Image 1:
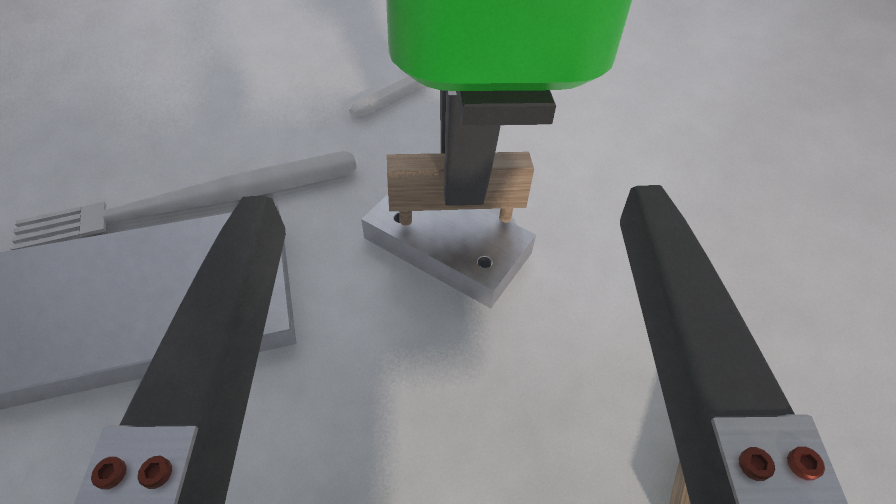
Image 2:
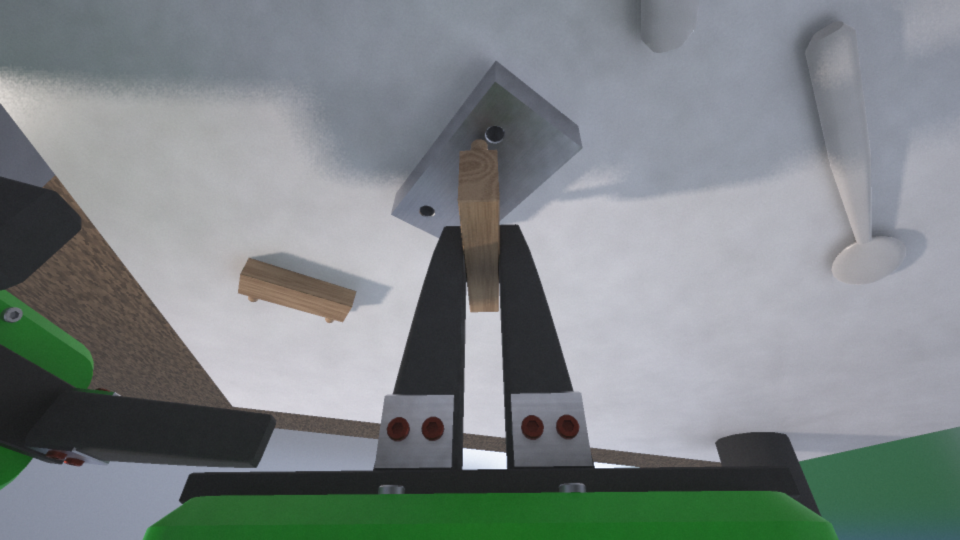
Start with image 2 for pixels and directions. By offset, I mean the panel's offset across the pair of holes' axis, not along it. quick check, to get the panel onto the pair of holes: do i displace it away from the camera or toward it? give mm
toward the camera, 6.1 mm
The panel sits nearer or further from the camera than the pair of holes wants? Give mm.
Further, 6.1 mm.
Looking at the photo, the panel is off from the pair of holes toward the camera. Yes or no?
No
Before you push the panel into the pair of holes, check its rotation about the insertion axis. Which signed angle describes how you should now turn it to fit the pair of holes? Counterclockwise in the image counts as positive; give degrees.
-38.3°
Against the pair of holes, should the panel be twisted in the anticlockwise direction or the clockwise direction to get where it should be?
clockwise
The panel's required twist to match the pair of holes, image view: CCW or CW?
CW
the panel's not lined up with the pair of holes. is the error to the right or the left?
to the right
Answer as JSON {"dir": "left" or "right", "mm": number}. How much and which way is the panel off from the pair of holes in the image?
{"dir": "right", "mm": 9.5}
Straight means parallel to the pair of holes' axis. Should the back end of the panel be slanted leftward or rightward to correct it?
It should be slanted leftward.
